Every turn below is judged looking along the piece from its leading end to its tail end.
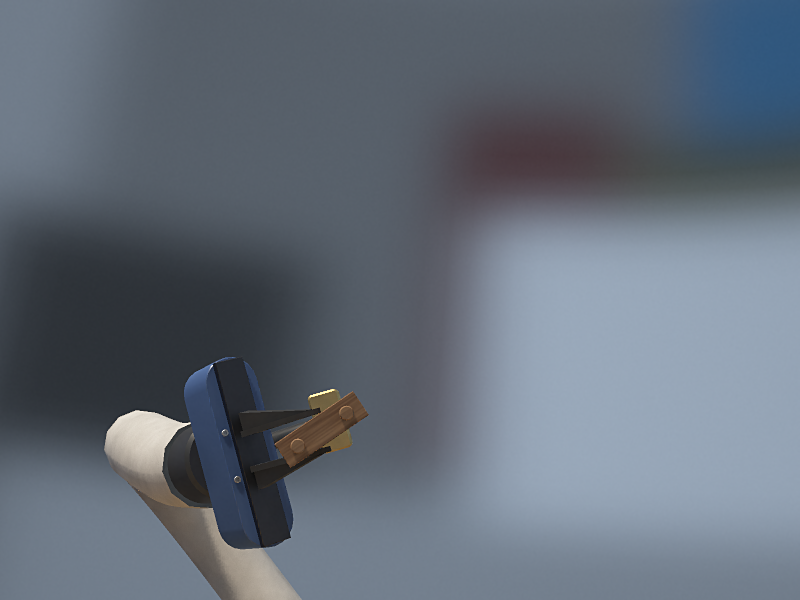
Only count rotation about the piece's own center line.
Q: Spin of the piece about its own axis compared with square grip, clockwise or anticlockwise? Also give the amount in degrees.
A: Anticlockwise, 18 deg
